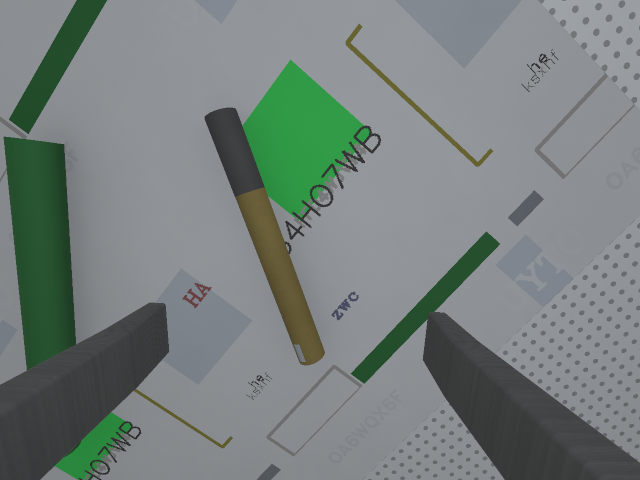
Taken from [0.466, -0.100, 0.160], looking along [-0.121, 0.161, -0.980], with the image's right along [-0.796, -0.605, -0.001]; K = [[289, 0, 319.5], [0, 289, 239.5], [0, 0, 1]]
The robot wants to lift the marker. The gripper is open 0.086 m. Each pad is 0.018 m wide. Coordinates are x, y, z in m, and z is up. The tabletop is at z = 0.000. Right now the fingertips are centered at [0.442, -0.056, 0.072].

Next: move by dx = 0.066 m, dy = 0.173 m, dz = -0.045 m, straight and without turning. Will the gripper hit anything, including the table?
No.

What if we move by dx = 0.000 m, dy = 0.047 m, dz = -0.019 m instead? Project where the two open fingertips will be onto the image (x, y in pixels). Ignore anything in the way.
[133, 387] and [335, 393]

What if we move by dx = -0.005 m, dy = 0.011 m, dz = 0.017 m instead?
[131, 397] and [434, 407]

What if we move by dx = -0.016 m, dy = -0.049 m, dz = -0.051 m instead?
[303, 220] and [480, 226]

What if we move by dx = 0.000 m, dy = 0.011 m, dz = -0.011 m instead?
[167, 335] and [394, 343]

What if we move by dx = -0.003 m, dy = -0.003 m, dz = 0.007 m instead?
[169, 340] and [448, 349]

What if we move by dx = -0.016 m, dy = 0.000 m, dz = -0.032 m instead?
[234, 312] and [426, 319]
